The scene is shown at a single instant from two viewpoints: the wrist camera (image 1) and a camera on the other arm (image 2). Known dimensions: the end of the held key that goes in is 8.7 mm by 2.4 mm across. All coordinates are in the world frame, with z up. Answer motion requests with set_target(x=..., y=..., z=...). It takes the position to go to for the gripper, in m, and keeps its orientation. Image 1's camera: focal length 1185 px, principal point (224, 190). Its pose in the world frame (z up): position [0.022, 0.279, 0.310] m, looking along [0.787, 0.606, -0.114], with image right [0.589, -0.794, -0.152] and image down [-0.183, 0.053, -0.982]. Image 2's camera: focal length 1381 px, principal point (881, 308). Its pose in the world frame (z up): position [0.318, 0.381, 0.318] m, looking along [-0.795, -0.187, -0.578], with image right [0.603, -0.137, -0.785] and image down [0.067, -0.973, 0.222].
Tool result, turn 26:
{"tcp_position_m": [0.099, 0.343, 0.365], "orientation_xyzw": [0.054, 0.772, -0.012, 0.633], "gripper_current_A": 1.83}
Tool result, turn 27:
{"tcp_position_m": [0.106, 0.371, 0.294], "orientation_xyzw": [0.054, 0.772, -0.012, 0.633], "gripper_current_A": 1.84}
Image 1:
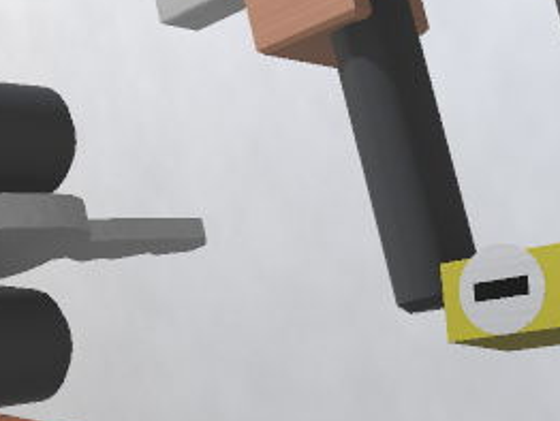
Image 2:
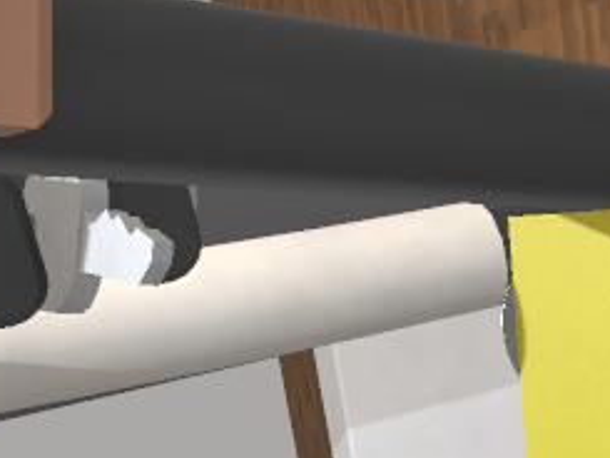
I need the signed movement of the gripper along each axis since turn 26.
[0.007, 0.028, -0.071]

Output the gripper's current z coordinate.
0.294 m
